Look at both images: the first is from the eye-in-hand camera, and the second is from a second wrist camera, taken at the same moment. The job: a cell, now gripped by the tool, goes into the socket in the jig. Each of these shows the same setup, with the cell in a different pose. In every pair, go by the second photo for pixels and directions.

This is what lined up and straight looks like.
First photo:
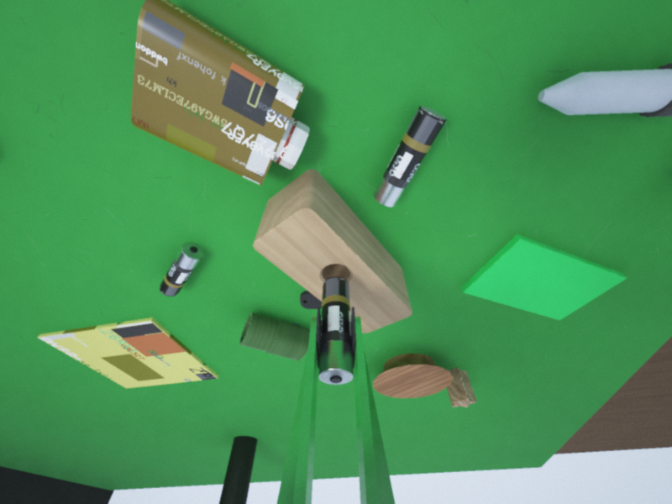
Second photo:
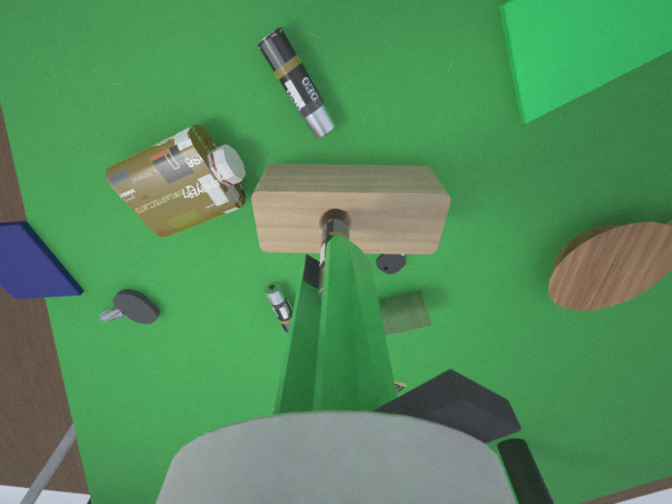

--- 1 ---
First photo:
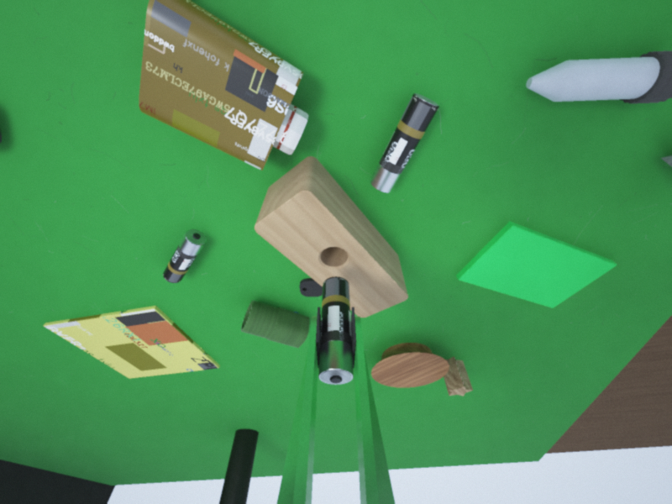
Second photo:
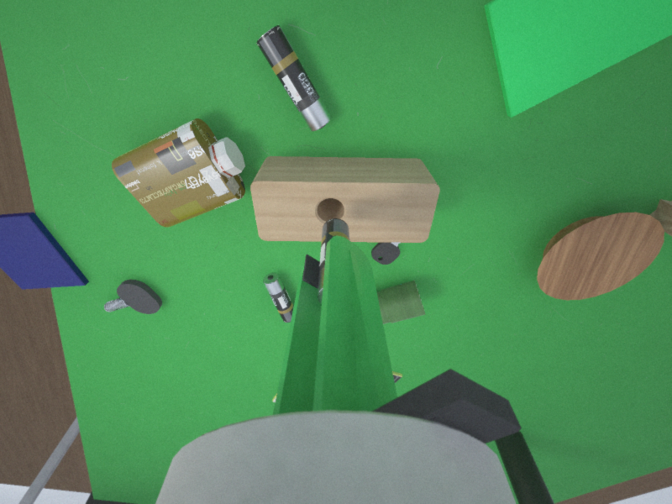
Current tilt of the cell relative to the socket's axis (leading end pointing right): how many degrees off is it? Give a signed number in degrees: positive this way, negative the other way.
0
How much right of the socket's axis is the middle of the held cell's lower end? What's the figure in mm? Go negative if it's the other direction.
2.9
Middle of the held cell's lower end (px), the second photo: (335, 229)
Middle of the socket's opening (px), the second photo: (330, 211)
